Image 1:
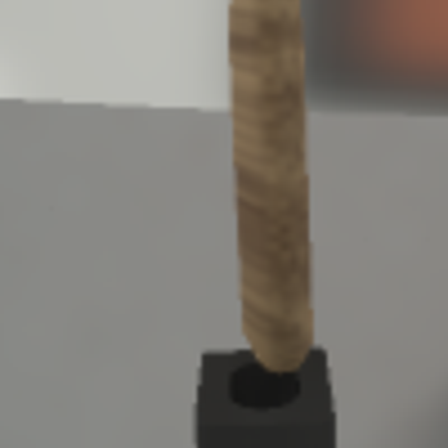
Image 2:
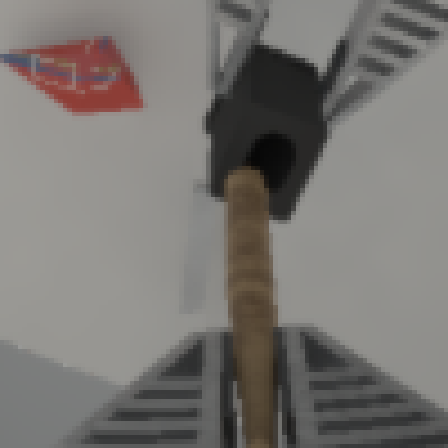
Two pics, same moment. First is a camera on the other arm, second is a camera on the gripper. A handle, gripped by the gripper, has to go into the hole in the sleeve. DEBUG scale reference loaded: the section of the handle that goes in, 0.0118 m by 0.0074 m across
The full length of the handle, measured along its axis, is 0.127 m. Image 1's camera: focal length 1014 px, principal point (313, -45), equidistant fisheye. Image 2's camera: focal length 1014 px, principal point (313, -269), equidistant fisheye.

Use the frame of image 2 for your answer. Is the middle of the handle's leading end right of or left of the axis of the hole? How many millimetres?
5 mm left
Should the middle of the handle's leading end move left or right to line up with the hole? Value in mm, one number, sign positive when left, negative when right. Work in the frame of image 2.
-5
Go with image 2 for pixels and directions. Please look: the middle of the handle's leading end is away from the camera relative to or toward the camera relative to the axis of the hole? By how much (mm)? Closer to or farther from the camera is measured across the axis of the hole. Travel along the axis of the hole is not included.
5 mm away
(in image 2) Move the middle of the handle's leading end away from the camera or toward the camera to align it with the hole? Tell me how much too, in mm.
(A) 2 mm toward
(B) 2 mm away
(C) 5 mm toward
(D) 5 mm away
C
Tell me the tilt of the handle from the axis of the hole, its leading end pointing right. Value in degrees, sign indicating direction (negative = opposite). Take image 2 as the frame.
0
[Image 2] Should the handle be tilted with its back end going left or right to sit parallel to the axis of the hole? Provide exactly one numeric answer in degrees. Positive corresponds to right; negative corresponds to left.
0
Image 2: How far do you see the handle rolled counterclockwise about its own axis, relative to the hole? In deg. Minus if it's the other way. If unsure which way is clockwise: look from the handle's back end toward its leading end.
26
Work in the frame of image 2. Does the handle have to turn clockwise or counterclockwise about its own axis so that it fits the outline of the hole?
Clockwise
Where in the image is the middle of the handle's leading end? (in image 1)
(278, 361)
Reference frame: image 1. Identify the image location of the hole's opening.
(264, 384)
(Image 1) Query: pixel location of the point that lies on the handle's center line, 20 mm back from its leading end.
(272, 223)
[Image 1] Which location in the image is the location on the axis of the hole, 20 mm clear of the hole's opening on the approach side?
(257, 241)
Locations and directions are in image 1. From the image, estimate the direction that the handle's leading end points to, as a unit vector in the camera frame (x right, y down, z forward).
[0.03, 1.00, 0.06]
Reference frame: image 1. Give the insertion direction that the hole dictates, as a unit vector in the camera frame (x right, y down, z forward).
[0.03, 1.00, 0.06]
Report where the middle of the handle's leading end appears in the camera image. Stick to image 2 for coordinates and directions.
(245, 188)
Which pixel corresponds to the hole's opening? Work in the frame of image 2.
(268, 164)
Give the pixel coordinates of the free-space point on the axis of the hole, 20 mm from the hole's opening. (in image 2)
(273, 207)
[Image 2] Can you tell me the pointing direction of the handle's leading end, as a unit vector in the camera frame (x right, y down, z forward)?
[-0.08, 0.03, 1.00]
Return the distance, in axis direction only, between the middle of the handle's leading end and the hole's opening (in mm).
0
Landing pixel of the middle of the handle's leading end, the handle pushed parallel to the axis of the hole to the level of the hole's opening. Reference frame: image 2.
(245, 187)
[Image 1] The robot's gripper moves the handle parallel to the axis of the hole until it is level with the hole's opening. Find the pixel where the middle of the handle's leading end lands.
(278, 362)
